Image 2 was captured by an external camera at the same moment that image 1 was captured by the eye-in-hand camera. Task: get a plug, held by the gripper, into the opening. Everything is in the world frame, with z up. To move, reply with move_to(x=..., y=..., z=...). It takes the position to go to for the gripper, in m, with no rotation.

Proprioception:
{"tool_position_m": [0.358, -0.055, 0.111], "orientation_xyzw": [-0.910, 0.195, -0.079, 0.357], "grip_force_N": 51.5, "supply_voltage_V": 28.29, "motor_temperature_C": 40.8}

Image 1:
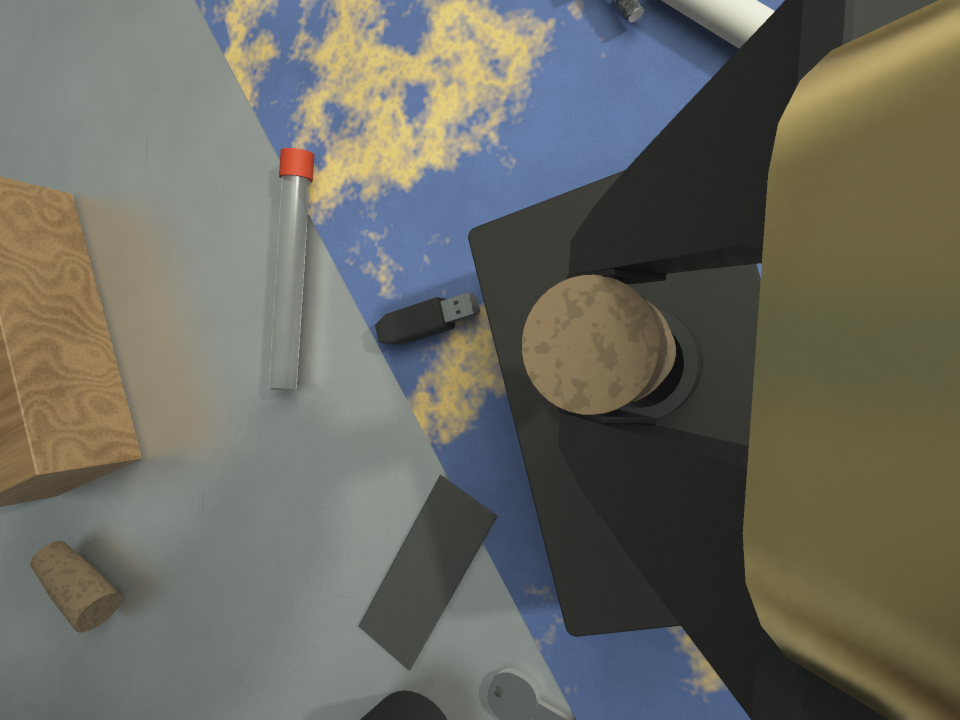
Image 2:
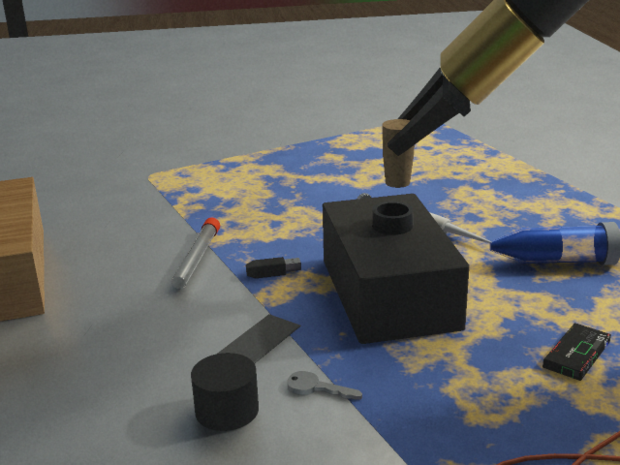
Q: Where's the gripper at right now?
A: [0.358, -0.055, 0.111]
